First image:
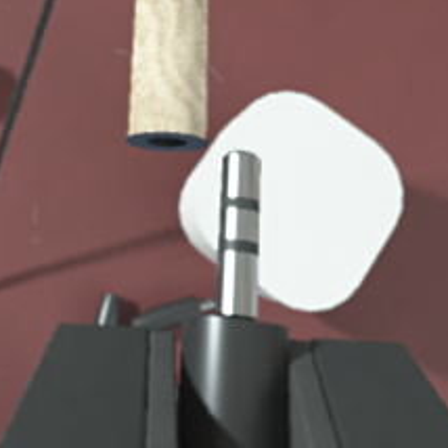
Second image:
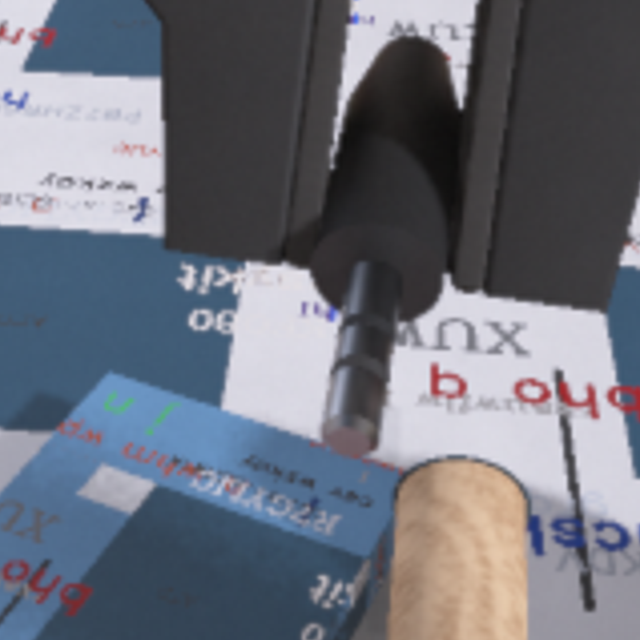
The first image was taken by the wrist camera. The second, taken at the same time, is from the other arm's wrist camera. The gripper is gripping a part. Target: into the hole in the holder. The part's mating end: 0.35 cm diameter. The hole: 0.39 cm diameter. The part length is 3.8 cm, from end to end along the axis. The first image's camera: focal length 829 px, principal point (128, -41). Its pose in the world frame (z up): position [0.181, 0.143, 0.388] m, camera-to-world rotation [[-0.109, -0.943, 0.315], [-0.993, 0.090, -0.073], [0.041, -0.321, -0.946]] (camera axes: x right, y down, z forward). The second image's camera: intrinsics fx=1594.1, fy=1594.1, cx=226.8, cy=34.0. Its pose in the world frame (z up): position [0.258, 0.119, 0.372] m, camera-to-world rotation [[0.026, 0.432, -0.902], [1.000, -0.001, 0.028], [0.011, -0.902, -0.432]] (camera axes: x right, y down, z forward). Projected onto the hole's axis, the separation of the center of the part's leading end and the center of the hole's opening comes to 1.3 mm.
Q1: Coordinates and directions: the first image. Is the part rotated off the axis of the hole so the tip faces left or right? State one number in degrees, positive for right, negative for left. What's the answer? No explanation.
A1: 2.5

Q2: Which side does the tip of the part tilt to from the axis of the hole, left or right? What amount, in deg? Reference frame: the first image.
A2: 2.5° right

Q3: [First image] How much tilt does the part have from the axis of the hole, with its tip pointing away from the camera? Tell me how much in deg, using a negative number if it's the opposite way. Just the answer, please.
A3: 2.0

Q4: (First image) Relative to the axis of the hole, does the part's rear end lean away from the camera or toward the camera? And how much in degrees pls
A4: 2.0° toward

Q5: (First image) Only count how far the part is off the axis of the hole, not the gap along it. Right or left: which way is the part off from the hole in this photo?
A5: It's off to the right.

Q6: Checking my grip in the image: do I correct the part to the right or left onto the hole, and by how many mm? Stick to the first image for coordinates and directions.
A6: Left, 6.8 mm

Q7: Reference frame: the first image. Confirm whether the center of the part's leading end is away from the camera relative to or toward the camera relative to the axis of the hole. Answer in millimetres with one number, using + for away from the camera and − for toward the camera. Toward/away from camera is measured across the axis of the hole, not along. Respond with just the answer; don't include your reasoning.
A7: -1.9

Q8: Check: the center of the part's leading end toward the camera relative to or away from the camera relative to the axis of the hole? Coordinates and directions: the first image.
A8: Toward
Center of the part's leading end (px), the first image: (241, 153)
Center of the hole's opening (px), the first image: (166, 141)
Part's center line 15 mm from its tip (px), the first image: (234, 336)
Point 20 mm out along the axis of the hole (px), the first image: (158, 383)
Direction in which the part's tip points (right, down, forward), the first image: [0.10, -0.88, 0.46]
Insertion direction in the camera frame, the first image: [0.06, -0.90, 0.43]
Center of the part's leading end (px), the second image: (348, 442)
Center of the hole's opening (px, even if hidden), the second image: (461, 505)
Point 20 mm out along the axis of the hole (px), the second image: (467, 272)
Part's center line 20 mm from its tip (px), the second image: (387, 215)
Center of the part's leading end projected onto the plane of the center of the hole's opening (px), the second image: (346, 459)
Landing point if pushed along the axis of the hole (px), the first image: (241, 139)
